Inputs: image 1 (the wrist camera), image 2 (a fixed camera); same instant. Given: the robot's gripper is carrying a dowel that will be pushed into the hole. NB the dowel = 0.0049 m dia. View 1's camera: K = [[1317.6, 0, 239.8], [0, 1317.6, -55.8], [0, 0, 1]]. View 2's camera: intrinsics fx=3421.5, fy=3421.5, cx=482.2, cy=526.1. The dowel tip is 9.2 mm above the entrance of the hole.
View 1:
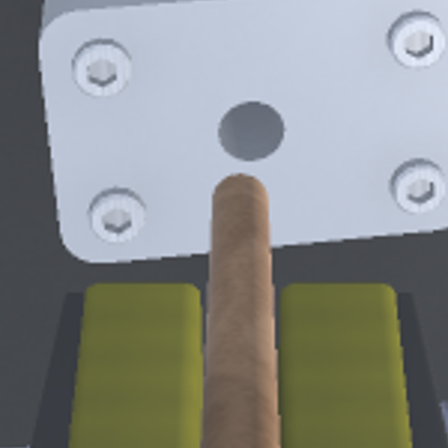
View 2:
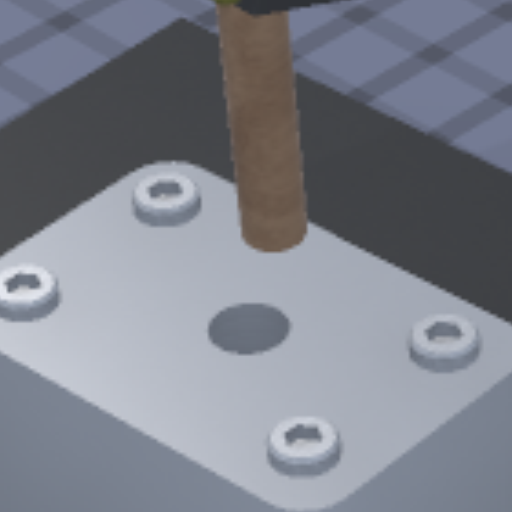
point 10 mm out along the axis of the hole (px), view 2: [239, 219]

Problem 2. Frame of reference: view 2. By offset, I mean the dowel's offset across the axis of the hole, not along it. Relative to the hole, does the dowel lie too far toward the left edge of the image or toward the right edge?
It lies too far toward the right edge.

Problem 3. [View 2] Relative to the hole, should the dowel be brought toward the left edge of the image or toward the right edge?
It should be brought toward the left edge.

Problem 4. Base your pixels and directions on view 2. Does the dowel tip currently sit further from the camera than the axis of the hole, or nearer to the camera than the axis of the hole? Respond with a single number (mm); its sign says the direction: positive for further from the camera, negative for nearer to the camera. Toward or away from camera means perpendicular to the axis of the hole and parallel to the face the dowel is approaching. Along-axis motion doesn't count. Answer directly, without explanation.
-0.4
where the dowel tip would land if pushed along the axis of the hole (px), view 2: [281, 329]

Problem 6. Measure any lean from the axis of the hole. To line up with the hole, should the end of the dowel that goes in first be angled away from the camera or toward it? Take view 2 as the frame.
toward

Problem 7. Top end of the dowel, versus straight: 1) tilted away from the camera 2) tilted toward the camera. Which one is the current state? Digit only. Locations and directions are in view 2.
2
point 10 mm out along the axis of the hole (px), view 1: [262, 187]
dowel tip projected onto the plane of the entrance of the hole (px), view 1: [231, 147]

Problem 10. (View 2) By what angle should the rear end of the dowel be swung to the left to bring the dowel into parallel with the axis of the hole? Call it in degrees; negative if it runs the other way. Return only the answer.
-1
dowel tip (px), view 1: [240, 199]
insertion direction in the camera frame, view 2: [0.02, 0.75, 0.66]
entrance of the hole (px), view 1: [251, 131]
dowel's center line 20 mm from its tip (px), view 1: [240, 321]
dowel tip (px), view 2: [274, 229]
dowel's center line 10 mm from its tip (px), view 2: [264, 127]
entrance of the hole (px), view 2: [249, 328]
